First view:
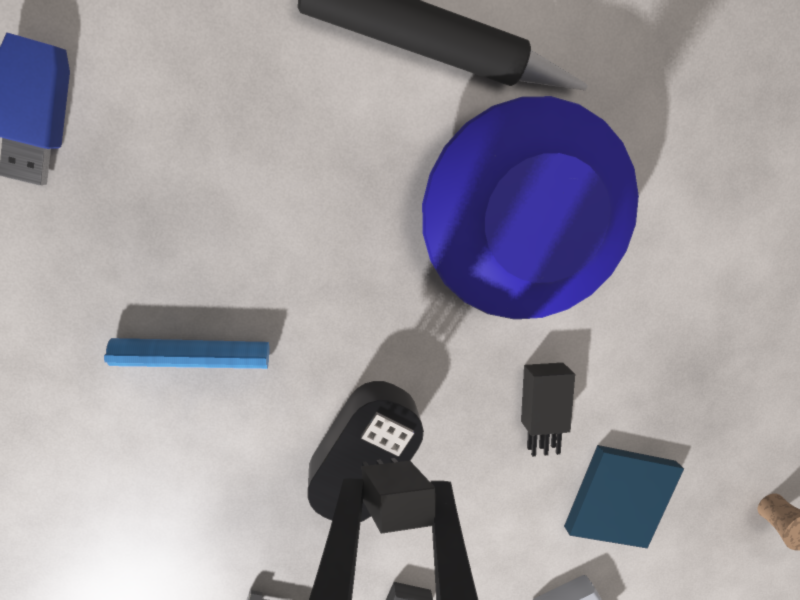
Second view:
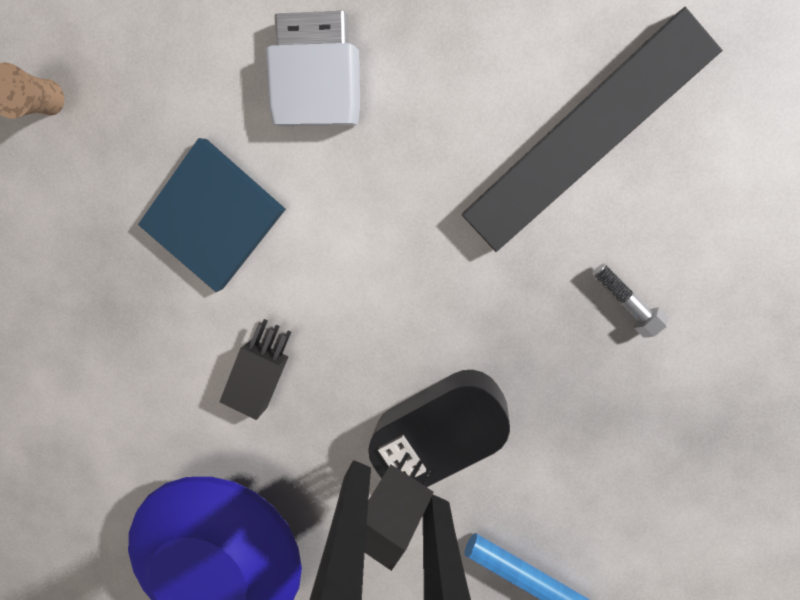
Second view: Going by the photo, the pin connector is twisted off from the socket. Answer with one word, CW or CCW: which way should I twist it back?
CW
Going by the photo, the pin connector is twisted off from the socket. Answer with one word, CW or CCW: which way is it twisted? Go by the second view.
CCW
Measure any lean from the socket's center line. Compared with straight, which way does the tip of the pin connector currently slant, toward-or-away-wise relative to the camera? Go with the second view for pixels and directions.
Toward the camera
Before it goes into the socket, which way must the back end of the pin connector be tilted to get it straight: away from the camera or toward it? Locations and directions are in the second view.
The back end must be tilted 12° toward the camera.
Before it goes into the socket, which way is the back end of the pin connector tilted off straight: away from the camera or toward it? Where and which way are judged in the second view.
The back end is tilted 12° away from the camera.
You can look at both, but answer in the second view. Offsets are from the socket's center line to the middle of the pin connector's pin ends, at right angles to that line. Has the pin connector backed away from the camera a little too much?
No
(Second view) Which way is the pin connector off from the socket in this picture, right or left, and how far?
Right, 6 mm
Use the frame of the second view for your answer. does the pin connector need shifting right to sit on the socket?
no
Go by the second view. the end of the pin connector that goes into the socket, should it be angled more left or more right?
left
